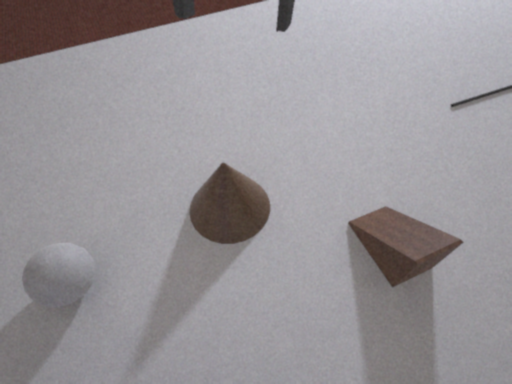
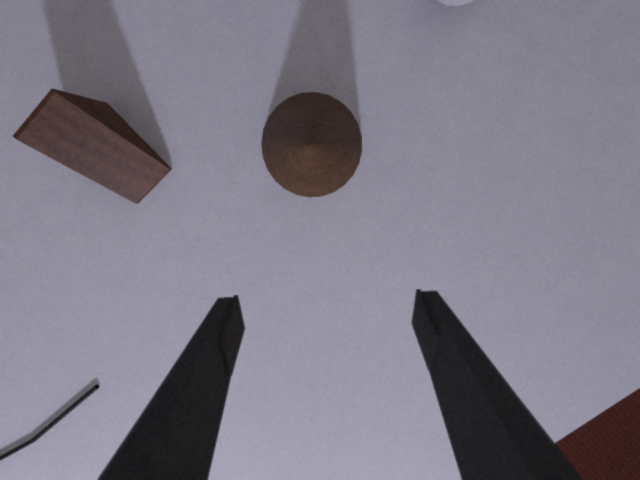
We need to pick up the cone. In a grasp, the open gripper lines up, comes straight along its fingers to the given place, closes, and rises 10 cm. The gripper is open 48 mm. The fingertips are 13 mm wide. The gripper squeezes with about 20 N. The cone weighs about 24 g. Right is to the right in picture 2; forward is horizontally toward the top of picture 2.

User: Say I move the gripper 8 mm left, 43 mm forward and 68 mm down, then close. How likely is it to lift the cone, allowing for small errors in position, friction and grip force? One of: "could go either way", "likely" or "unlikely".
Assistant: could go either way
